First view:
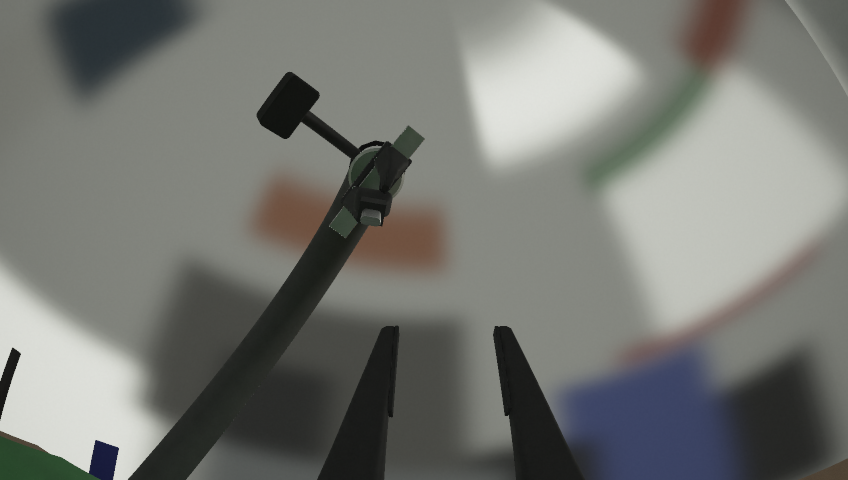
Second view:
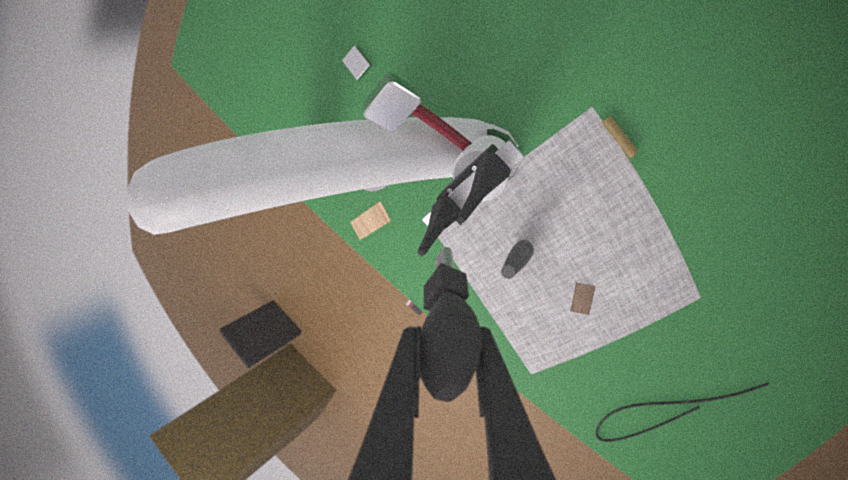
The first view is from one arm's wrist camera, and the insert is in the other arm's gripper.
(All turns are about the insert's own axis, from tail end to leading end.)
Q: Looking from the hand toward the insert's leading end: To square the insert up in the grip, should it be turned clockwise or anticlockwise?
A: anticlockwise
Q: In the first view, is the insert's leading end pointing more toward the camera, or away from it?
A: toward
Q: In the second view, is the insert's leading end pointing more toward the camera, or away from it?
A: away
